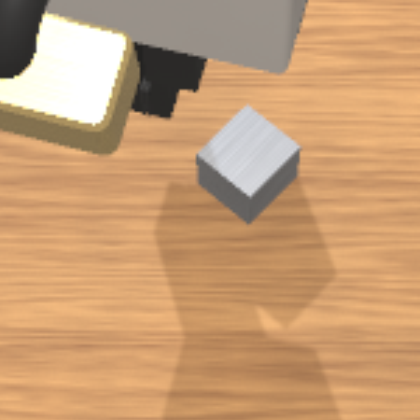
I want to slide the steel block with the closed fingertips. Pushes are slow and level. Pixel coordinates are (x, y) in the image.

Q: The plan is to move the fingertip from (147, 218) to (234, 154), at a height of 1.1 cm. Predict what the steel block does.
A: It slides, and turns clockwise by about 50° (seen from above).
